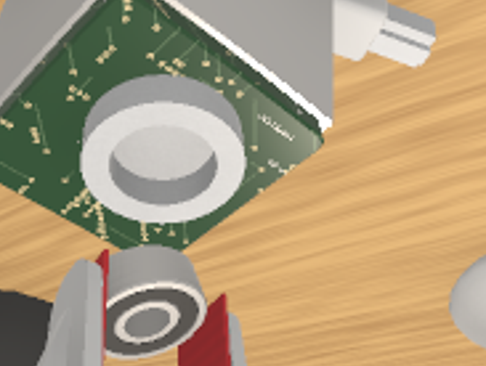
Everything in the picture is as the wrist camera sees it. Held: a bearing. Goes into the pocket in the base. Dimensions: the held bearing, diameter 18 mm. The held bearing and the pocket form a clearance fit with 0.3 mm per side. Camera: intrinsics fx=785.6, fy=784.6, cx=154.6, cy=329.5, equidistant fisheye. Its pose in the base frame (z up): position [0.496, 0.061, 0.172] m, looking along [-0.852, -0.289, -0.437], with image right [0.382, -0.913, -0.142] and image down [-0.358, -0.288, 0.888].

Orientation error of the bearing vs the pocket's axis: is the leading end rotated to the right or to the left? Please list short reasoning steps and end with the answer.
Leading end at (136, 287)
10 mm back along its center line: (153, 341)
If it were straight, that would be at (135, 343)
The difference has a component of 18.2 px to the right
At about 7.18 px/mm, that's 18.2 / 7.18 = 2.5 mm
Its back end leans asin(2.5 / 10) = 14° that way, so its leading end points to the left
Answer: Left

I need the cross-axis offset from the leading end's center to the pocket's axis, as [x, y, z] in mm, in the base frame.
[0.3, -4.3, -0.4]

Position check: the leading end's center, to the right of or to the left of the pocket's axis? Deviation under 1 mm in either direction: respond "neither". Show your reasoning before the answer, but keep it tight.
Leading end at (136, 287), pocket at (163, 167)
Gap along the axis ≈ 27.8 mm
Pushed straight in, it lands at (138, 161)
Its miss has a component of 24.3 px to the left
Scale that way ≈ 5.86 px/mm
Offset = 24.3 / 5.86 = 4.1 mm
Answer: Left

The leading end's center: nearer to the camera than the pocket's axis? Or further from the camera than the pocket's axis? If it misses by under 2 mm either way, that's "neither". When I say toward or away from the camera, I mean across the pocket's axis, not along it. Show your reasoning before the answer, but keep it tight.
Leading end at (136, 287), pocket at (163, 167)
Gap along the axis ≈ 27.8 mm
Pushed straight in, it lands at (138, 161)
Its miss has a component of 5.8 px nearer to the camera
Scale that way ≈ 4.32 px/mm
Offset = 5.8 / 4.32 = 1.3 mm
Answer: neither

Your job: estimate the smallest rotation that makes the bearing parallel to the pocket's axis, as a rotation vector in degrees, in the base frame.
[-13, -6, 2]

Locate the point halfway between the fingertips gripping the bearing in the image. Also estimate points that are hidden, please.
(146, 295)

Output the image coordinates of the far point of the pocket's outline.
(162, 205)

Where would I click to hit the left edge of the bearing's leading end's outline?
(76, 299)

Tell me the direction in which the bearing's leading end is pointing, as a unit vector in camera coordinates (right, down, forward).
[-0.25, -0.78, 0.57]

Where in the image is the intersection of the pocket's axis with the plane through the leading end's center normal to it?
(164, 293)

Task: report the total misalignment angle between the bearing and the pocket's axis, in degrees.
15°
